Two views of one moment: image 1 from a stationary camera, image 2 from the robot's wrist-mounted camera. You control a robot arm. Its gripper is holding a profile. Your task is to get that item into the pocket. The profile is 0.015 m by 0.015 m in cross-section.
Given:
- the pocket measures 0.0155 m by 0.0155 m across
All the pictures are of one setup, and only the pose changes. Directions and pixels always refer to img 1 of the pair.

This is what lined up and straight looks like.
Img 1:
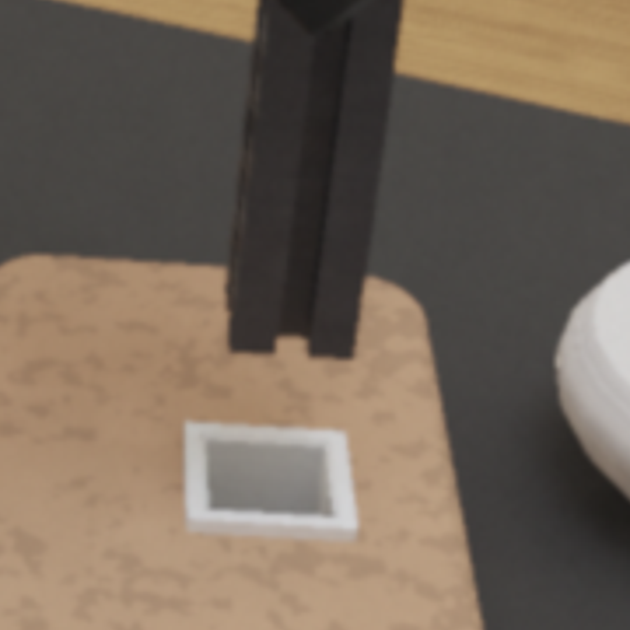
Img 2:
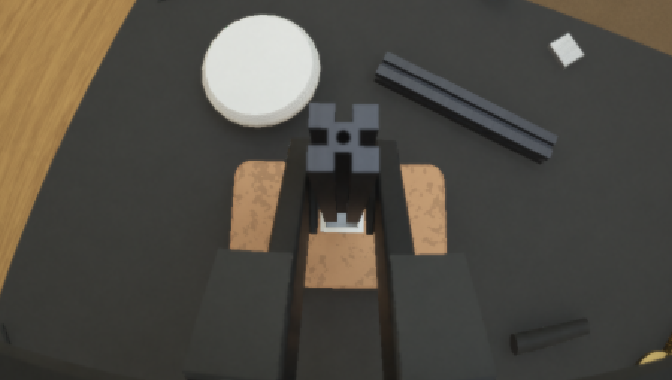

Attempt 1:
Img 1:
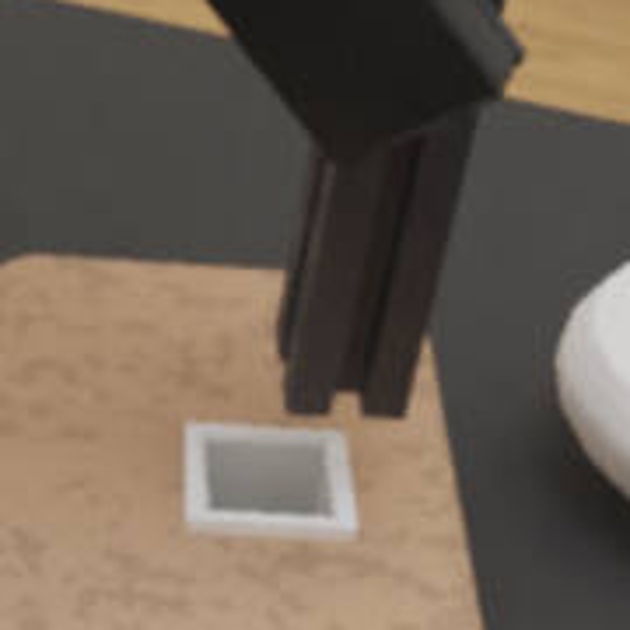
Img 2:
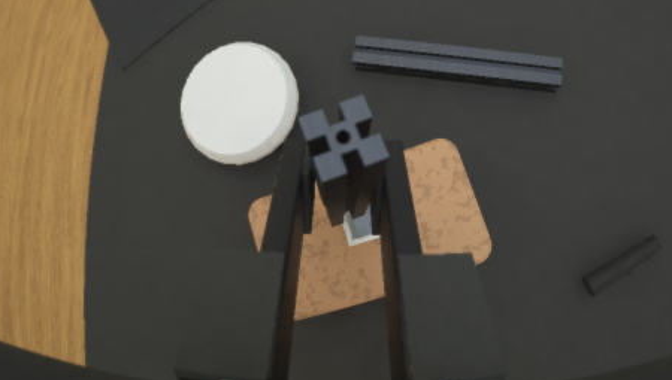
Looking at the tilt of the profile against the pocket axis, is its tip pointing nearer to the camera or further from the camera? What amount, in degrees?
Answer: 11° further

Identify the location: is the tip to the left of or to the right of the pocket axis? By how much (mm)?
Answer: 7.0 mm right

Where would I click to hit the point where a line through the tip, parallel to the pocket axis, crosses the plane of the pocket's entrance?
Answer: (328, 449)

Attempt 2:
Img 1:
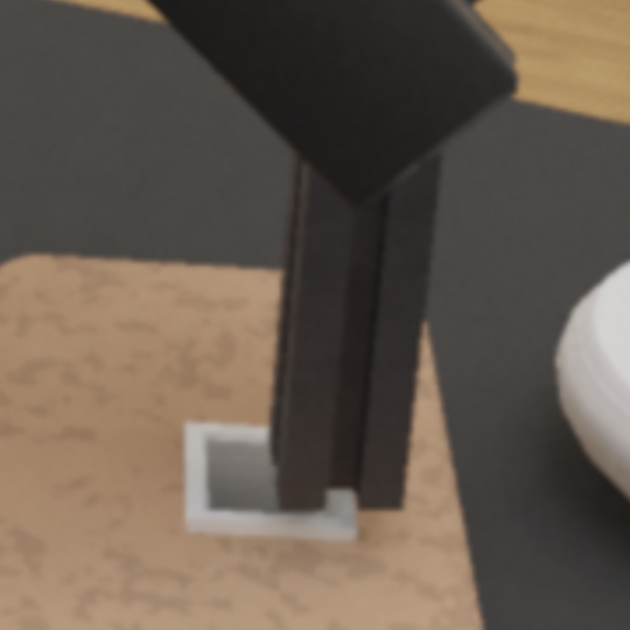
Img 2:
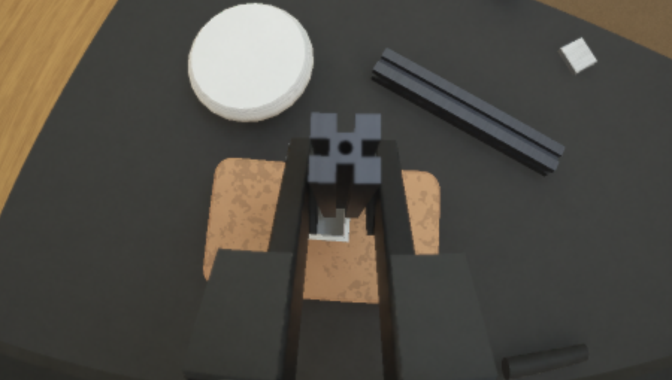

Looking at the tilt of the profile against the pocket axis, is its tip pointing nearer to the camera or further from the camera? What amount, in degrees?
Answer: 1° further

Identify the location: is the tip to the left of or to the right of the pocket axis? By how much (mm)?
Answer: 8.0 mm right

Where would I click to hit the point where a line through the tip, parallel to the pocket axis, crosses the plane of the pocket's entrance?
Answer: (330, 505)

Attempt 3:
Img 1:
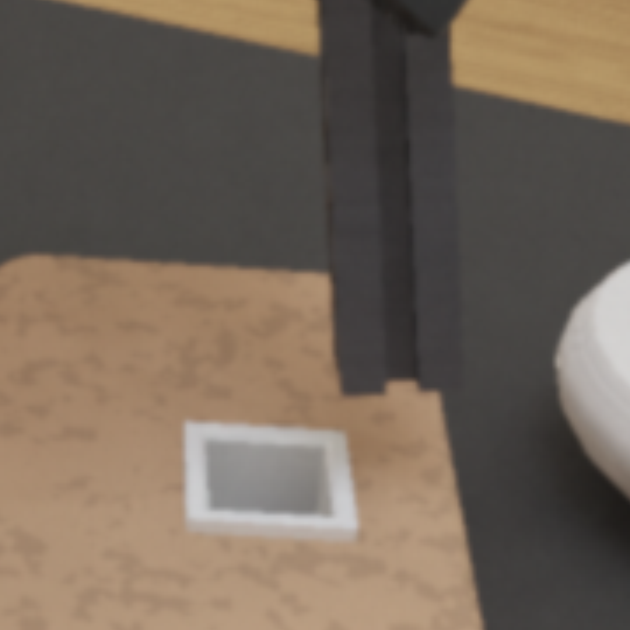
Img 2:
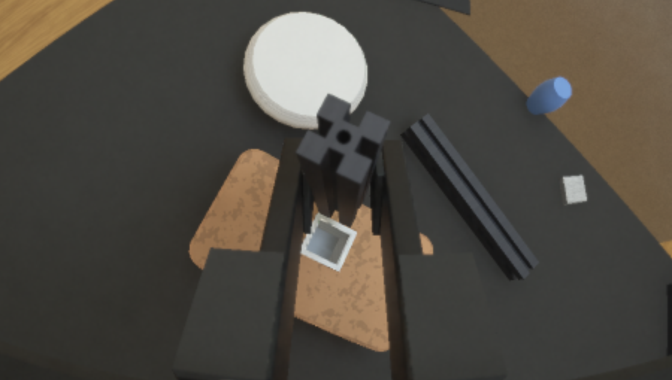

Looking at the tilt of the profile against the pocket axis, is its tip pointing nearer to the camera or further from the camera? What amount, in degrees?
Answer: 12° nearer

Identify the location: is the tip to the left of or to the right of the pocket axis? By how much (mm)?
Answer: 14.1 mm right

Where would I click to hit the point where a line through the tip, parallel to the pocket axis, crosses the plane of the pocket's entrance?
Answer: (384, 462)

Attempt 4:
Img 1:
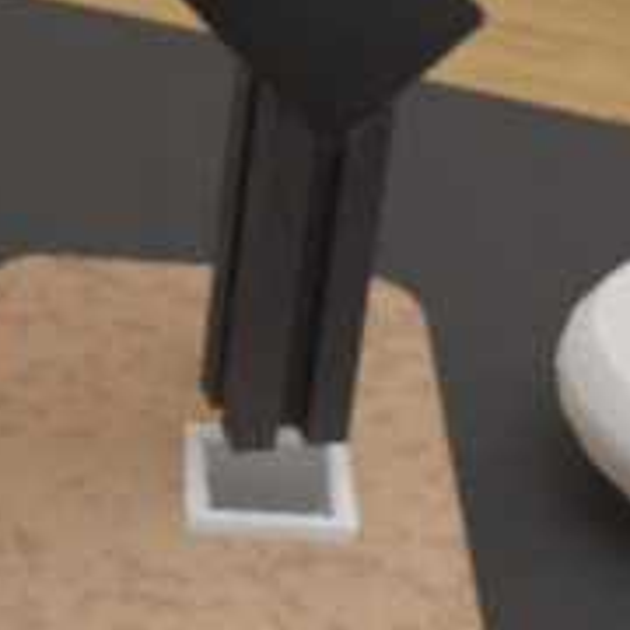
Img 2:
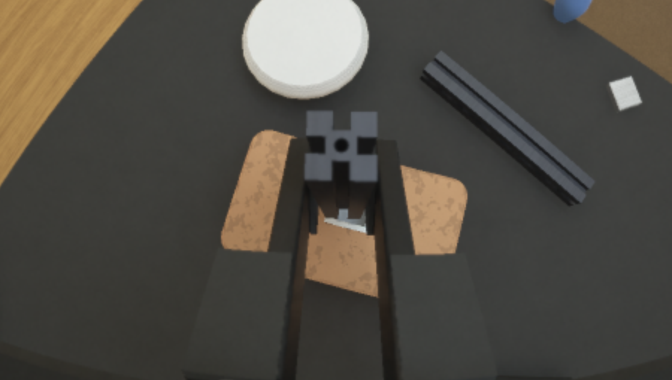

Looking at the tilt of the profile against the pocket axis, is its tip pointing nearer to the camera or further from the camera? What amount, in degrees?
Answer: 0°

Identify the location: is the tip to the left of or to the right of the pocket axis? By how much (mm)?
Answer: 0.4 mm left

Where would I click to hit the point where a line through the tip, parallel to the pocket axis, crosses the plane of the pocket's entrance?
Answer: (267, 454)
